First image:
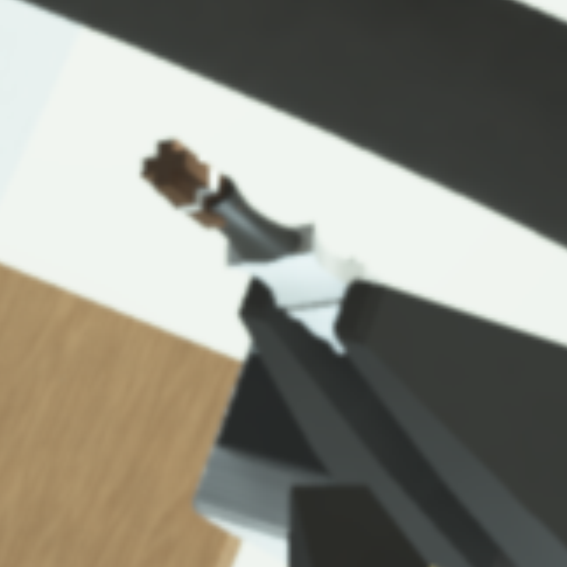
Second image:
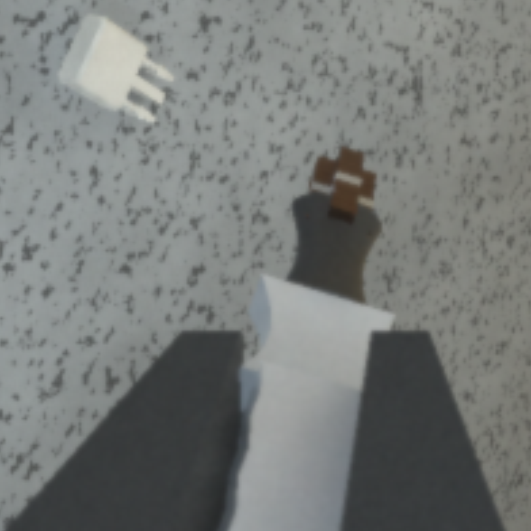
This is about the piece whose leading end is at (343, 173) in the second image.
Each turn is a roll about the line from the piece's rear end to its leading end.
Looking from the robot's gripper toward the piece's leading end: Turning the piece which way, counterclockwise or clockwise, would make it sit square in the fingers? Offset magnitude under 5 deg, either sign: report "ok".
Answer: Counterclockwise
